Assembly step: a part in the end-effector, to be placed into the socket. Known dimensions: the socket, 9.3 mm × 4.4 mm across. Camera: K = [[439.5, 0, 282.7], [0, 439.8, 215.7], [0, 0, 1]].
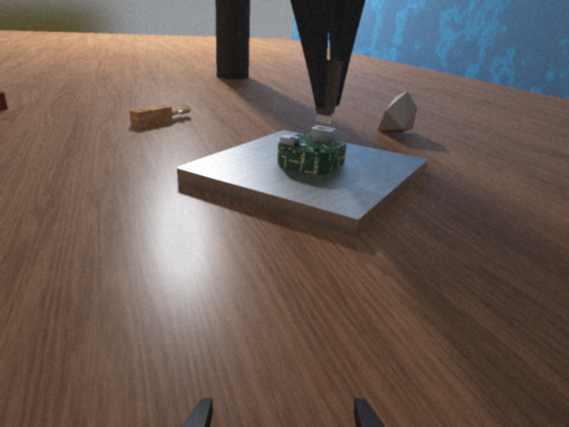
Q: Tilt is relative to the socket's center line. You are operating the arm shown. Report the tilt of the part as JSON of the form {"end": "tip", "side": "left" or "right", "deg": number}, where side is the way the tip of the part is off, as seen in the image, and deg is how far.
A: {"end": "tip", "side": "left", "deg": 4}
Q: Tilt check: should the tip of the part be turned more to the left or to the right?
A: right
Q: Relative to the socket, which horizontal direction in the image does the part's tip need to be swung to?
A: Right
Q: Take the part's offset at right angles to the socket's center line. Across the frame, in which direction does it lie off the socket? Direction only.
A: left
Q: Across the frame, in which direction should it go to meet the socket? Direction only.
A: right
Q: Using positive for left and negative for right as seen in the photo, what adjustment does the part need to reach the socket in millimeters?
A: -1 mm
